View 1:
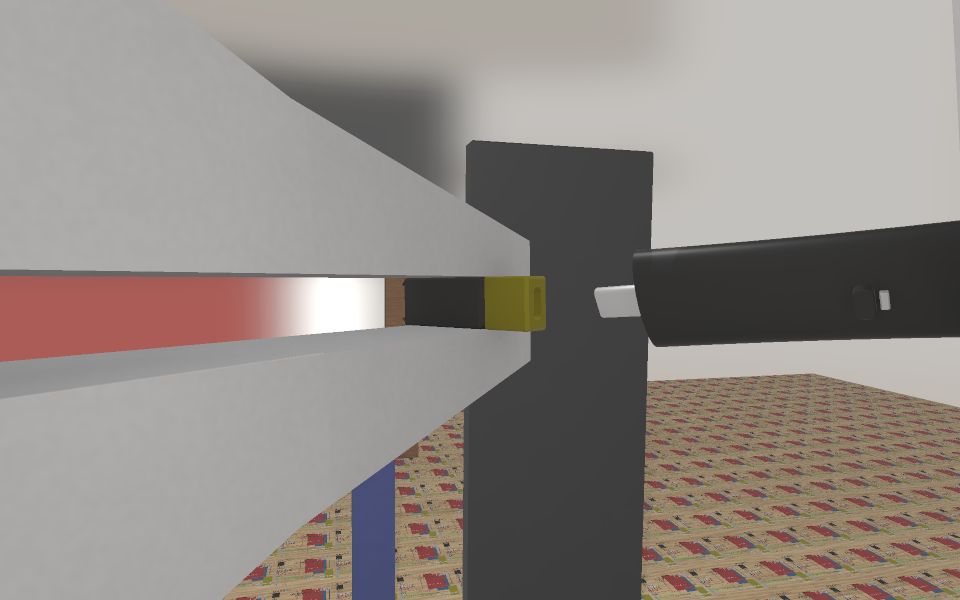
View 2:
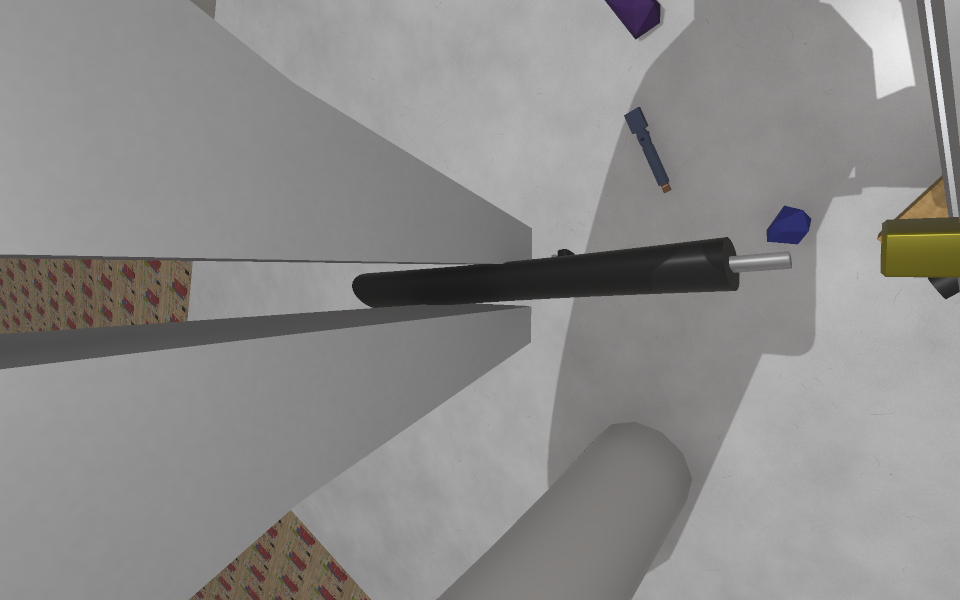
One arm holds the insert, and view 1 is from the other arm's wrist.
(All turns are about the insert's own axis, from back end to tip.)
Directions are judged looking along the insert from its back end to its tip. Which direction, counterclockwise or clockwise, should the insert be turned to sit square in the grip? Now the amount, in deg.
clockwise, 12.3 deg

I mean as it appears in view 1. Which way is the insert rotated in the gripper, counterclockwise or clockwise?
counterclockwise

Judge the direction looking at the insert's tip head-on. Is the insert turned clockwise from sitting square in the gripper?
yes

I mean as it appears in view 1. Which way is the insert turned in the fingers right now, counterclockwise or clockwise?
counterclockwise
